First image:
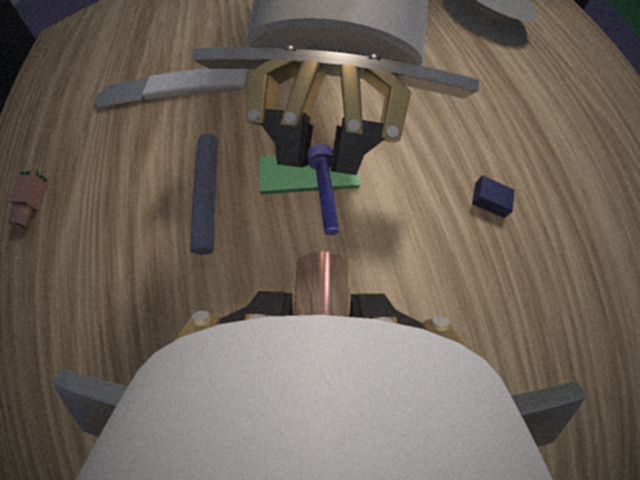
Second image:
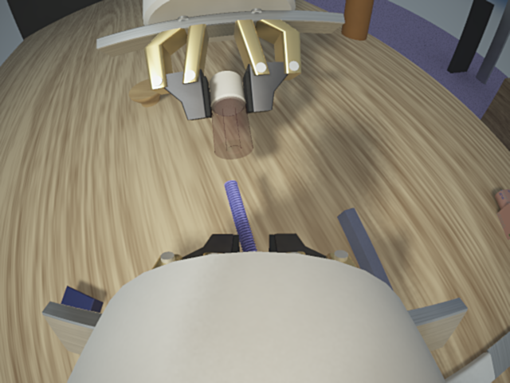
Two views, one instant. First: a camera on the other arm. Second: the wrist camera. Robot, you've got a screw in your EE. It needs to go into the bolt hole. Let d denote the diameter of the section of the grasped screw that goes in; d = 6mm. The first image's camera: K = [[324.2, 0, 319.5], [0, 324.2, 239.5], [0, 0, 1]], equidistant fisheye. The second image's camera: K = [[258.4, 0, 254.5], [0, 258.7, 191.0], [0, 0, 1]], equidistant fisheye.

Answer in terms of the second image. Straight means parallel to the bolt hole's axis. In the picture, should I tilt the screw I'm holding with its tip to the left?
No

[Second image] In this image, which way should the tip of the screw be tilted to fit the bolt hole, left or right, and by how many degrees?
Right, 8 degrees

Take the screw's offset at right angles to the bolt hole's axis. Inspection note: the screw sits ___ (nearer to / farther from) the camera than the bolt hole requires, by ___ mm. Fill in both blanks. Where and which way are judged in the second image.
Farther from, 2.4 mm

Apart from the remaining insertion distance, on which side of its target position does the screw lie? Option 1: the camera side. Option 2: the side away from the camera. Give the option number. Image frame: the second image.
2

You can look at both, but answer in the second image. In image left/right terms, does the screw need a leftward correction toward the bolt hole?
No

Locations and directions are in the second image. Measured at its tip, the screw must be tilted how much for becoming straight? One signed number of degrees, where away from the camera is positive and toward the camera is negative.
-6°
